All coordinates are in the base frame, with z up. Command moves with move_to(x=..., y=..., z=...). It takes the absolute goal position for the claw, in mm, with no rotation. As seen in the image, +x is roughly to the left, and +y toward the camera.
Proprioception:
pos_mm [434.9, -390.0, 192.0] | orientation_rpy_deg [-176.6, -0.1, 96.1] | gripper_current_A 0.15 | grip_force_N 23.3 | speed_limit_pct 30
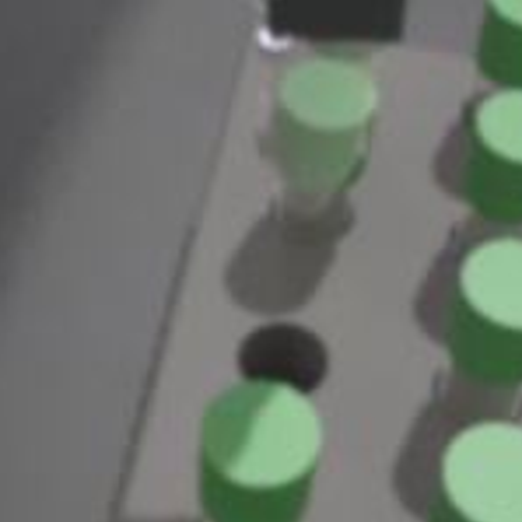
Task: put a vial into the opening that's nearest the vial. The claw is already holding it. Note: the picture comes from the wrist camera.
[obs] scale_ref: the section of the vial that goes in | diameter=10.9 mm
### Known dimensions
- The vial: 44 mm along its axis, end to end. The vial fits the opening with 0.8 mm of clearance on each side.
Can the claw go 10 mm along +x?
move_to(x=444.9, y=-390.0, z=192.0)
